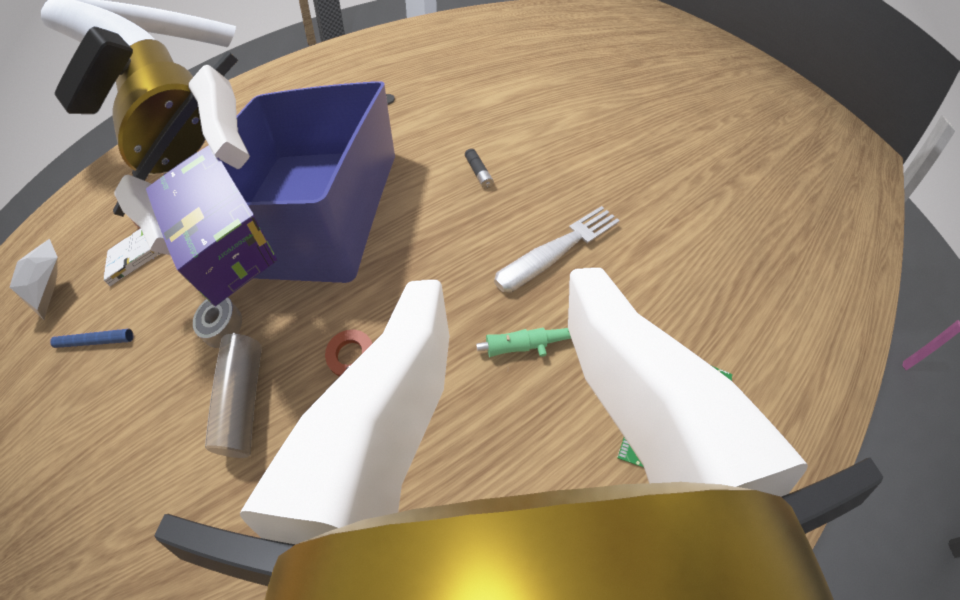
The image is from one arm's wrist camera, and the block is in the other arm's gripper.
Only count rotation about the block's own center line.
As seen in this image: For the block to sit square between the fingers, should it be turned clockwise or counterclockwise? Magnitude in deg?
27° counterclockwise
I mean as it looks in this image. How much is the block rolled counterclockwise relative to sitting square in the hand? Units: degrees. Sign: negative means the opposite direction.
-27
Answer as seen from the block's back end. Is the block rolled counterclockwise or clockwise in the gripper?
counterclockwise
